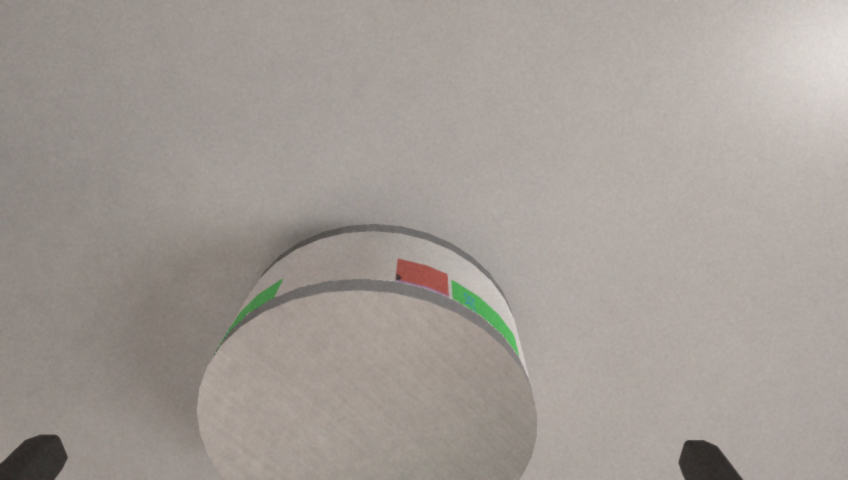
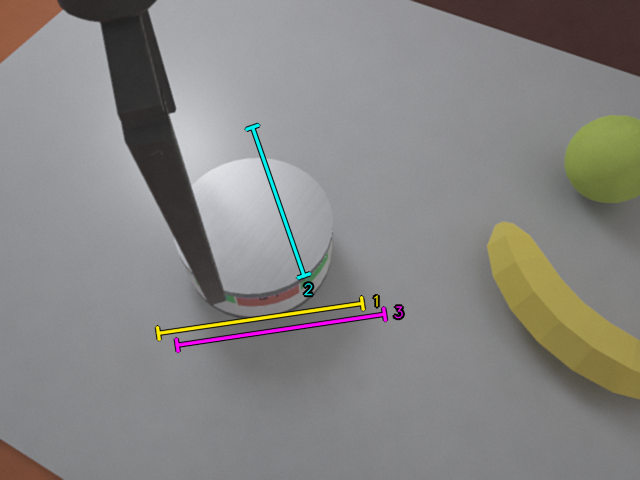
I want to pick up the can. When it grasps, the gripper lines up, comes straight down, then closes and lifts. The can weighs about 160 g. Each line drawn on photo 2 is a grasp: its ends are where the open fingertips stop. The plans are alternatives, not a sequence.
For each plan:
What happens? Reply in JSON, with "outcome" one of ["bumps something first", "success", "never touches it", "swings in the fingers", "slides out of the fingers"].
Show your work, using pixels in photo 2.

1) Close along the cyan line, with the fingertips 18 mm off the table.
Open fingertips: (252, 127) and (303, 275)
Way in: a finger hits the can at (309, 261).
Answer: {"outcome": "bumps something first"}

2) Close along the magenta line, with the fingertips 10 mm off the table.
Open fingertips: (177, 345) and (384, 314)
Way in: clear.
Between the pads: nothing. They close 7 mm to the side of it.
Answer: {"outcome": "never touches it"}
